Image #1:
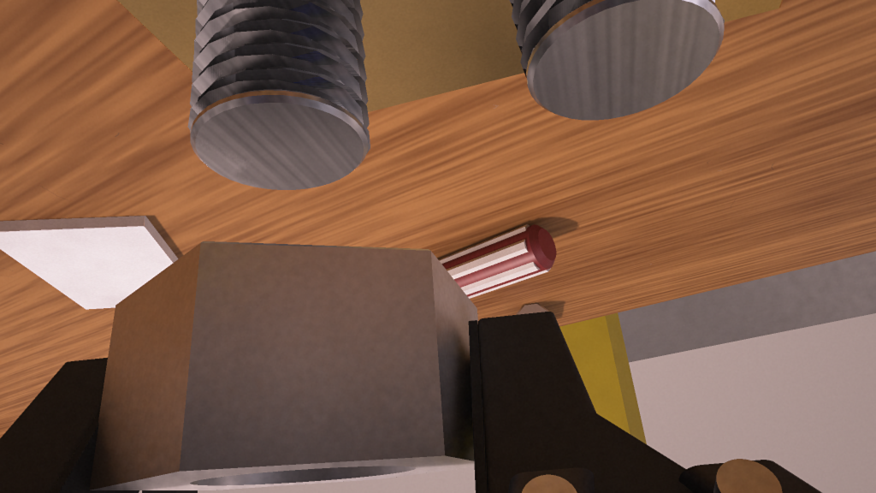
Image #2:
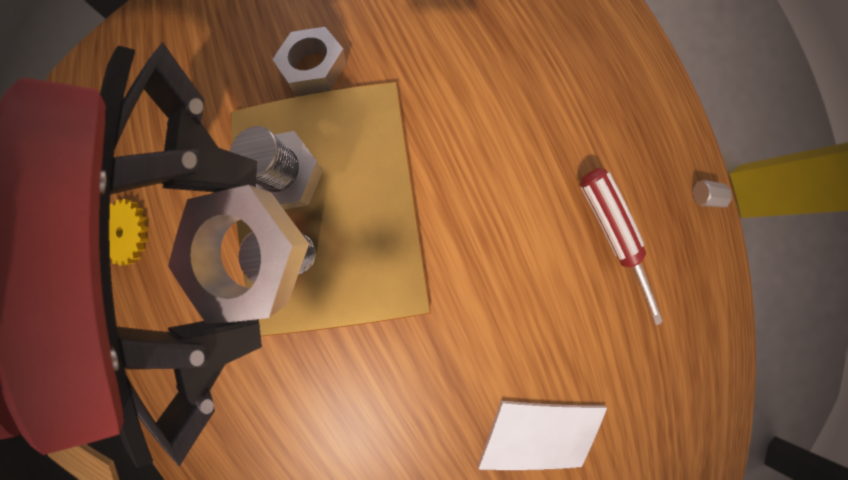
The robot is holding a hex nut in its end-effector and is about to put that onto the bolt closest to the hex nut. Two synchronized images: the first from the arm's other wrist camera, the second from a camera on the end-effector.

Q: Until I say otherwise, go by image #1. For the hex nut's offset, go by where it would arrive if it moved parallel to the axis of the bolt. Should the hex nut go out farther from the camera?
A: No
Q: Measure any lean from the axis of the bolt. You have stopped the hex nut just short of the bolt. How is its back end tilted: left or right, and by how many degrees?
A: Left, 2°
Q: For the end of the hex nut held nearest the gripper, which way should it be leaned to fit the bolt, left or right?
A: right
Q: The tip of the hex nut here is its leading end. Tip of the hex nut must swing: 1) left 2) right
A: 1
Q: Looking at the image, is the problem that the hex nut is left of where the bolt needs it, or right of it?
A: It's right of it.
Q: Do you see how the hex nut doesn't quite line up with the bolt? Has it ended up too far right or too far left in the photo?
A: It's ended up too far right.
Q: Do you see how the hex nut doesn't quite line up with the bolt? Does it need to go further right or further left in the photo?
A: It needs to go further left.
